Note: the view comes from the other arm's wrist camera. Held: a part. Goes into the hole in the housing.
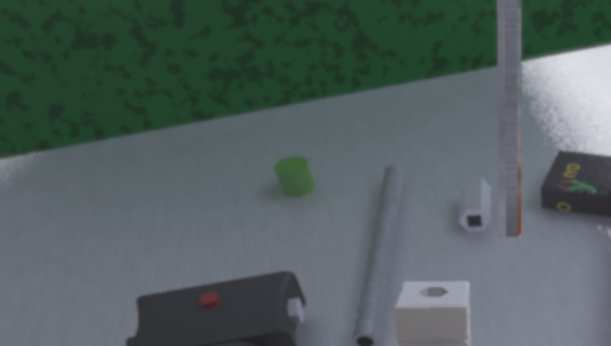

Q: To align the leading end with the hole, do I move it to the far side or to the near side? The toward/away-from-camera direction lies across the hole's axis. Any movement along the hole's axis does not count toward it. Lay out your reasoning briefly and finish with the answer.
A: Leading end at (510, 236), hole at (433, 292)
Gap along the axis ≈ 3.2 mm
Pushed straight in, it lands at (510, 252)
Its miss has a component of 37.3 px to the far side
Scale that way ≈ 2.08 px/mm
Offset = 37.3 / 2.08 = 17.9 mm
=> Near side

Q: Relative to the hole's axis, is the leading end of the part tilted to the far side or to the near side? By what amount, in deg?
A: Near side, 6°

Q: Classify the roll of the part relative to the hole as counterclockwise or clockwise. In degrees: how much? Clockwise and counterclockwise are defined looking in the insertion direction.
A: Can't tell exactly from this view: probably between 2° clockwise and 27° counterclockwise. I'd look again from closer, or from another side.
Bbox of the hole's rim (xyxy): [418, 287, 448, 297]
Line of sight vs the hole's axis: 68°
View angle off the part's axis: 79°
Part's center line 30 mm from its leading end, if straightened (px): (509, 59)
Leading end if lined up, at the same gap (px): (432, 272)
